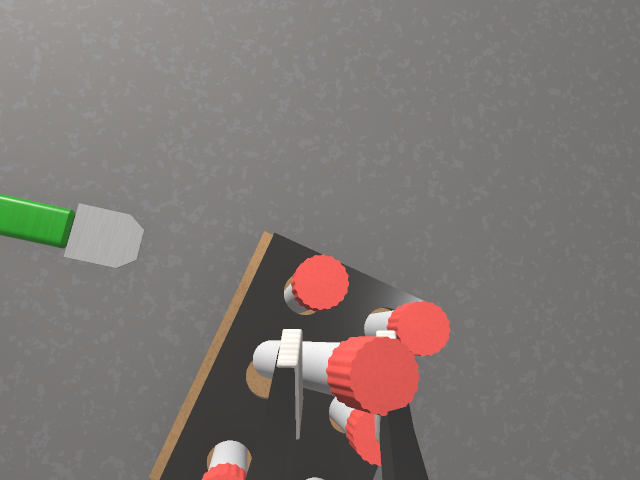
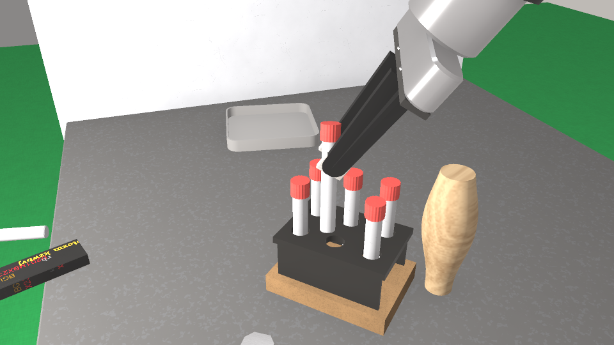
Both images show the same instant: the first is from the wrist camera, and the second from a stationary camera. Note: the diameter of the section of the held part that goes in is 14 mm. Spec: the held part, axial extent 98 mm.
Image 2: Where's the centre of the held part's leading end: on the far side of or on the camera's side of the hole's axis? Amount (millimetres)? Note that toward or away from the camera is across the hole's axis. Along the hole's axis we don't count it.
far side, 0.3 mm

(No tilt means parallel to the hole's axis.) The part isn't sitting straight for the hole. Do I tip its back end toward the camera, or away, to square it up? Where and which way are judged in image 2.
Toward

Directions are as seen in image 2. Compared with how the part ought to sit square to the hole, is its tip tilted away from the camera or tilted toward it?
Toward it

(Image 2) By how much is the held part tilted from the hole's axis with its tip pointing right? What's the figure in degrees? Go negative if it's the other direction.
0
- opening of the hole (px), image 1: (268, 376)
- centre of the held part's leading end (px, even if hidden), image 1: (270, 359)
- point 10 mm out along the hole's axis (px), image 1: (269, 378)
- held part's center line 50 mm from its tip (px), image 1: (314, 365)
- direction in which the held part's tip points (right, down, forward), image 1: [-0.35, 0.15, 0.93]
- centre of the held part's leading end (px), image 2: (327, 230)
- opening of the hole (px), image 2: (334, 241)
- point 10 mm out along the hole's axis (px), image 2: (335, 232)
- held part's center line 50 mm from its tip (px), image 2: (329, 177)
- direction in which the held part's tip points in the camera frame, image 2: [-0.02, 0.96, 0.29]
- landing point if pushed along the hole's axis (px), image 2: (327, 240)
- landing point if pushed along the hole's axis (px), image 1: (269, 357)
